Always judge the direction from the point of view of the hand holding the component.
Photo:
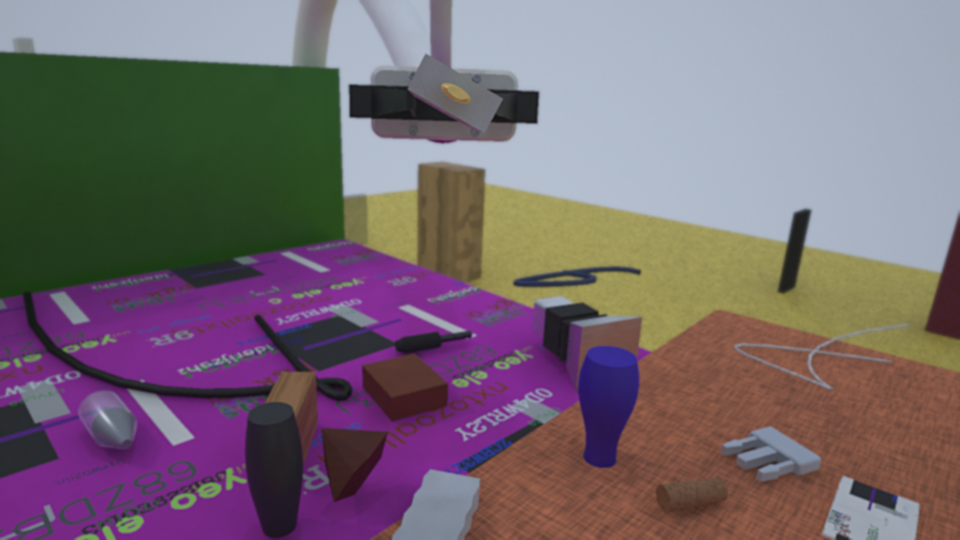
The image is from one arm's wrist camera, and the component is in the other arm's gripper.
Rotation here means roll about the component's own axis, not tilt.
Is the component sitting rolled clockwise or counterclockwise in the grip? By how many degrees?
27° counterclockwise

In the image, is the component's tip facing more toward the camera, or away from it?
Toward
